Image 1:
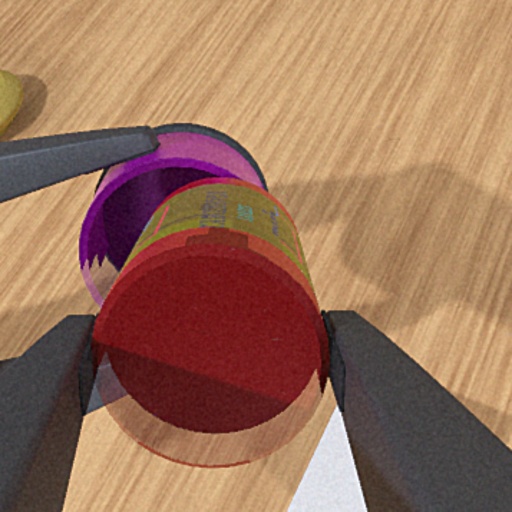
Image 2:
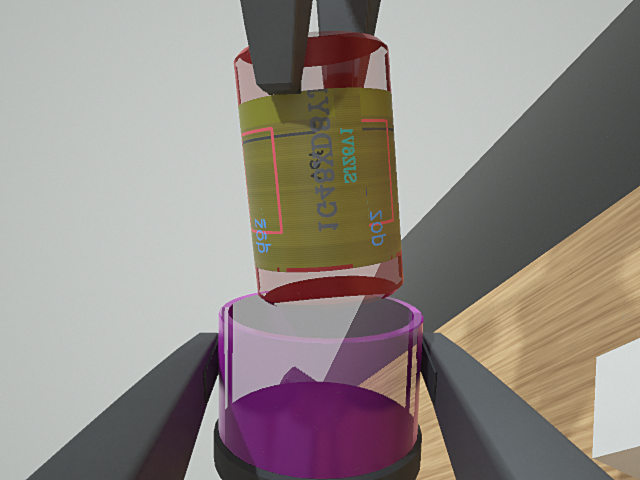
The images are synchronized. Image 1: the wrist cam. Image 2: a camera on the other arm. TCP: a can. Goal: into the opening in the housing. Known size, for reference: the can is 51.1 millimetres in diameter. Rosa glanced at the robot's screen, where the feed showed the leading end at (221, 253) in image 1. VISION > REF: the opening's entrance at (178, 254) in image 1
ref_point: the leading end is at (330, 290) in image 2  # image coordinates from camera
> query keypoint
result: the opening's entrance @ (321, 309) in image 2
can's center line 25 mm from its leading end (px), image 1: (218, 278)
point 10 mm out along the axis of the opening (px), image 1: (177, 266)
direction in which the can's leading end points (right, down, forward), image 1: [0.06, -0.17, 0.98]
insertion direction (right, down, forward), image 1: [0.00, -0.26, 0.96]
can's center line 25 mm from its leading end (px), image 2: (324, 220)
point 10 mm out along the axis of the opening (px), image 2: (321, 279)
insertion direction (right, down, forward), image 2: [-0.03, 0.99, 0.12]
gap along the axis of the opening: 3 mm
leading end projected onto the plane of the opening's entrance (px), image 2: (330, 299)
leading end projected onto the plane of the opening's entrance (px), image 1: (221, 249)
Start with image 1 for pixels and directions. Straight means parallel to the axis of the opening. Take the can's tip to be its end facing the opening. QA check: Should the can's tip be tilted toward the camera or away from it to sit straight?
The tip should be tilted 6° toward the camera.
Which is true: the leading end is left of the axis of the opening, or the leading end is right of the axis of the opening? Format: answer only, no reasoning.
right
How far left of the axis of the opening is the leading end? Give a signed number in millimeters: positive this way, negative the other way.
-14
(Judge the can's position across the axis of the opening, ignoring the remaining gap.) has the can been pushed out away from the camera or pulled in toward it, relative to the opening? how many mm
pulled in toward the camera, 2 mm
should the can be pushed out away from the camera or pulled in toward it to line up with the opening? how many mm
pushed out away from the camera, 2 mm
